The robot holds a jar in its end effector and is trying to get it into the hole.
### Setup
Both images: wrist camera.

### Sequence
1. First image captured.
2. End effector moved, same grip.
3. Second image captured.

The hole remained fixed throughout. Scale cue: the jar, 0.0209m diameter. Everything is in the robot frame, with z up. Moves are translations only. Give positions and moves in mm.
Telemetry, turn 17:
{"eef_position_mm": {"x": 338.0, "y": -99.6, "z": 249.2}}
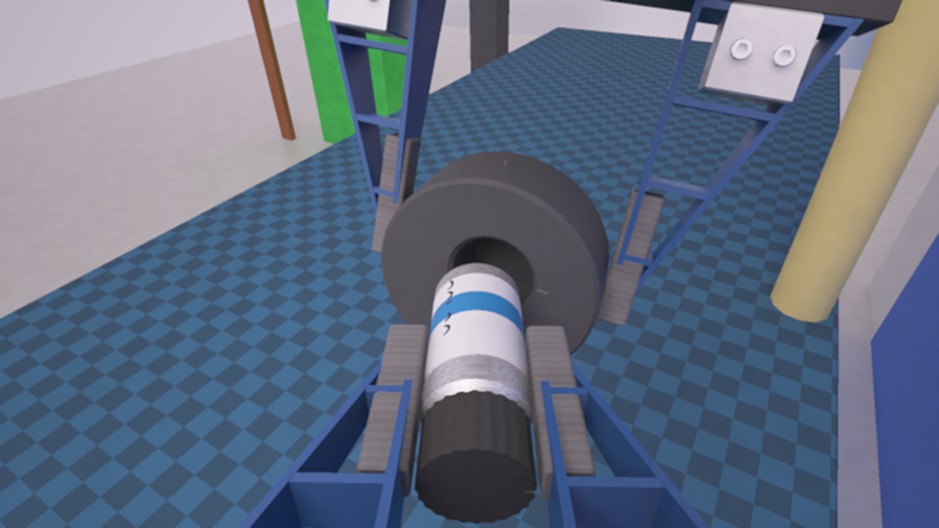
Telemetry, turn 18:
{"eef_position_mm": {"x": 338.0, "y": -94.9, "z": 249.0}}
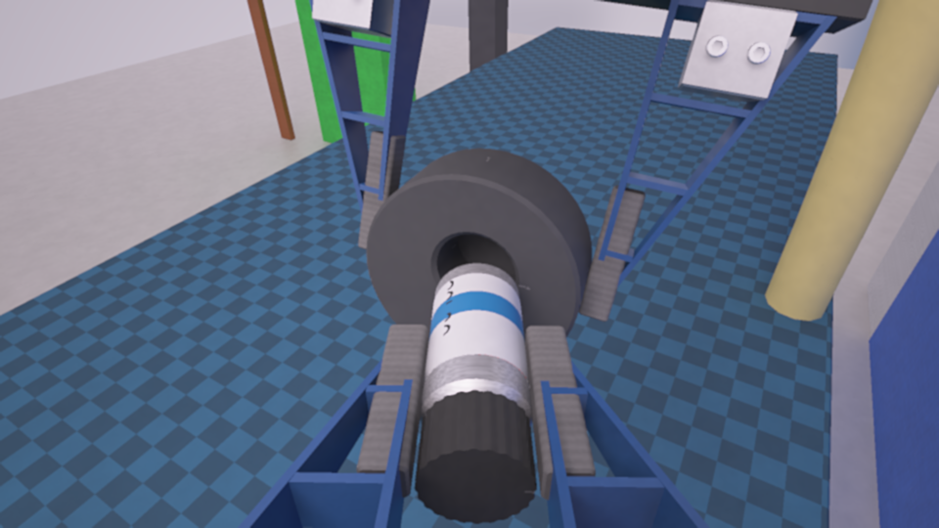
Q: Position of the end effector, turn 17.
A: {"x": 338.0, "y": -99.6, "z": 249.2}
